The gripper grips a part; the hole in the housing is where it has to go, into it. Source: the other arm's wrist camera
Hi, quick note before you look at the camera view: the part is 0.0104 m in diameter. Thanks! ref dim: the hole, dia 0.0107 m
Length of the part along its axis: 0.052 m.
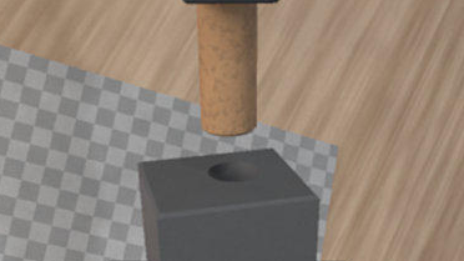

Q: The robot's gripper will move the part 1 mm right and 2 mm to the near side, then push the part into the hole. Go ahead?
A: Not yet. That move goes the wrong way. Move the part 1 mm right and 2 mm to the far side. Then guide it straight in.
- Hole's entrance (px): (234, 171)
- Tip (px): (229, 128)
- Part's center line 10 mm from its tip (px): (228, 74)
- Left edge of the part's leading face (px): (205, 129)
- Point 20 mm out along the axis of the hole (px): (233, 67)
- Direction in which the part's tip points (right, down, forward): [0.02, 0.87, 0.50]
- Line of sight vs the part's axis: 72.0 degrees
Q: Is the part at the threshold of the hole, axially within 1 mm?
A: No
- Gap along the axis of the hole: 9 mm
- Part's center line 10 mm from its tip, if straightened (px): (228, 74)
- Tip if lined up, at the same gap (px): (234, 125)
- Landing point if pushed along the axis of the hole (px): (230, 175)
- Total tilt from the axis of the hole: 0.0 degrees
